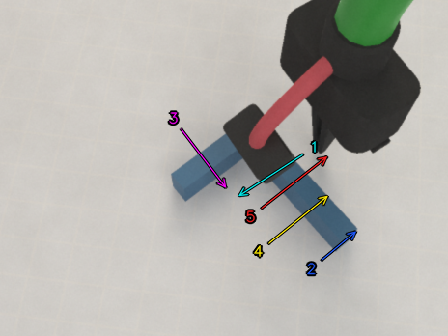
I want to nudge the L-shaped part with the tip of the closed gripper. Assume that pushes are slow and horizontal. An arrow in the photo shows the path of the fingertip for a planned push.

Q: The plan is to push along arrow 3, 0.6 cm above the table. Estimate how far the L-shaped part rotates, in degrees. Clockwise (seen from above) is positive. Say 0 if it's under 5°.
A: -16
